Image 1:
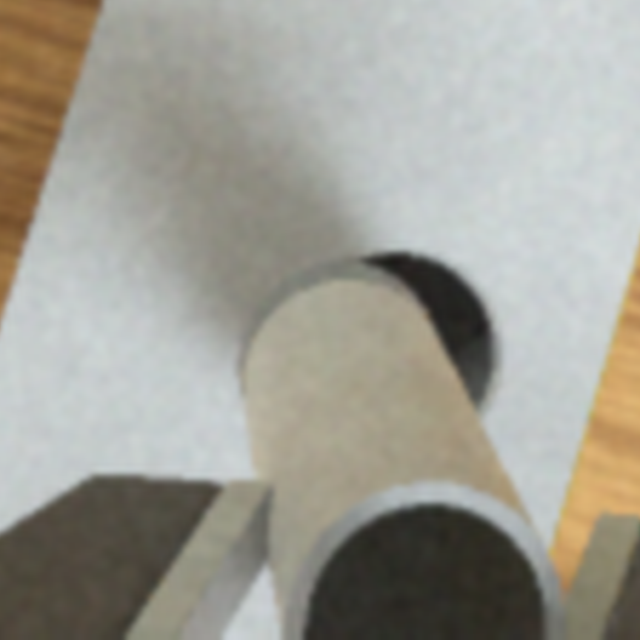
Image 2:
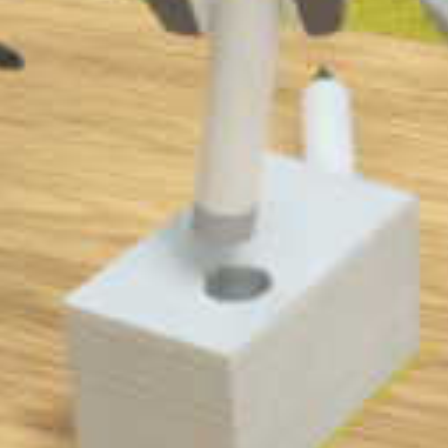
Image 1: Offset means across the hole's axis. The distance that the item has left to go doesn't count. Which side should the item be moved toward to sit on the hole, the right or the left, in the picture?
right
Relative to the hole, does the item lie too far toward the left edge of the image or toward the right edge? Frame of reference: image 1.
It lies too far toward the left edge.
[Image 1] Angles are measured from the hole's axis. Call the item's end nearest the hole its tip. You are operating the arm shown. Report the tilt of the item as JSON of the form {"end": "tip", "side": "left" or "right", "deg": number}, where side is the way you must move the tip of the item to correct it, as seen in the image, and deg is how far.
{"end": "tip", "side": "right", "deg": 9}
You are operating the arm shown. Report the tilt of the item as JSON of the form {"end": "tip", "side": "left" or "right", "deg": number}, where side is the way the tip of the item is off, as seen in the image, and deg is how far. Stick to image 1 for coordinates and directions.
{"end": "tip", "side": "left", "deg": 9}
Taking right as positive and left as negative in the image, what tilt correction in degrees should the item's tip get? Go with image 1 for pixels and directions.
9°
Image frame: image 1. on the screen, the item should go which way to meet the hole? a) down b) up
a
